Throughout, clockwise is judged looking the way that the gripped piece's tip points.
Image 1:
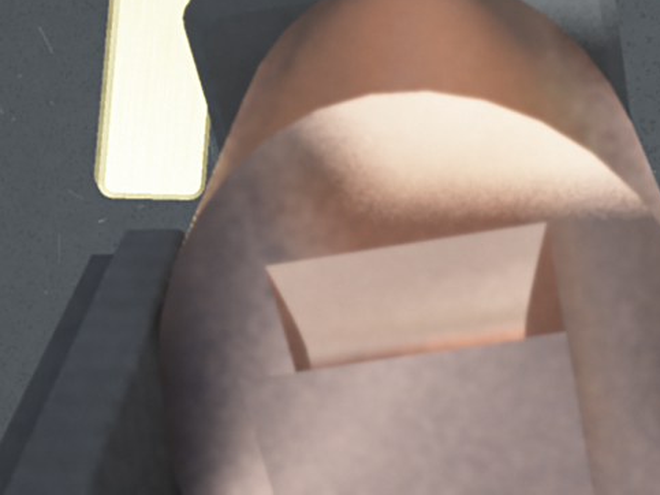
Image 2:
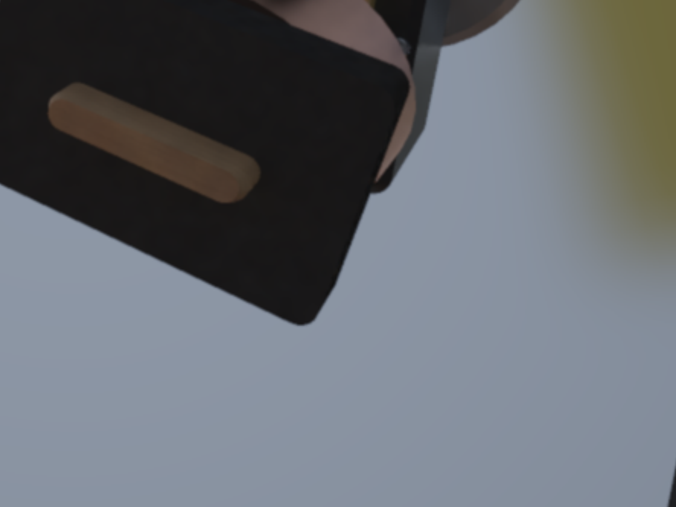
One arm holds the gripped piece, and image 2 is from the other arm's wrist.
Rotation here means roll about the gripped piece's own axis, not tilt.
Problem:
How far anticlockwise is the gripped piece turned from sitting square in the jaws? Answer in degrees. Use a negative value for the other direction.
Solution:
9
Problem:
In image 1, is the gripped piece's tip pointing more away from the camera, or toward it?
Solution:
Away
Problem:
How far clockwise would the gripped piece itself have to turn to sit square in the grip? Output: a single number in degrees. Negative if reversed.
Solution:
9
